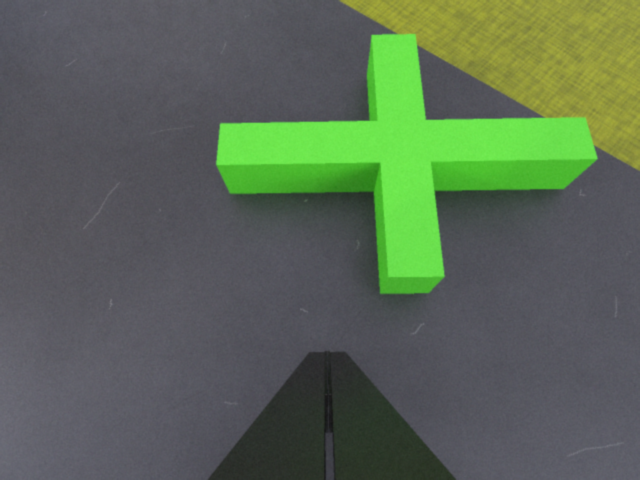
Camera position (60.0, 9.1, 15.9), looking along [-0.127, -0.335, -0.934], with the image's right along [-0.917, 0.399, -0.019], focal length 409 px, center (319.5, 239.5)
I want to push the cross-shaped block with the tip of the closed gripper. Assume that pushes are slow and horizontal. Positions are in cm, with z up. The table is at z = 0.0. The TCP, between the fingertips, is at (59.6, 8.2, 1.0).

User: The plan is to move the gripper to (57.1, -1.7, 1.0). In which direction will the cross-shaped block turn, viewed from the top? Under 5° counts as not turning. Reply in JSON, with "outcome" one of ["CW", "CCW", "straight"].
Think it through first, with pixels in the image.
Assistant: The push goes from (327, 366) to (288, 125).
In the image, it goes mostly up.
The center of mass is at (398, 157).
The push's line passes left of the center of mass.
Pushing up, left of the center of mass, turns it clockwise.
Answer: {"outcome": "CW"}

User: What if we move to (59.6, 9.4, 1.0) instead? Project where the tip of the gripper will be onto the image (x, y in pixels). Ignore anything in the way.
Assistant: (341, 399)
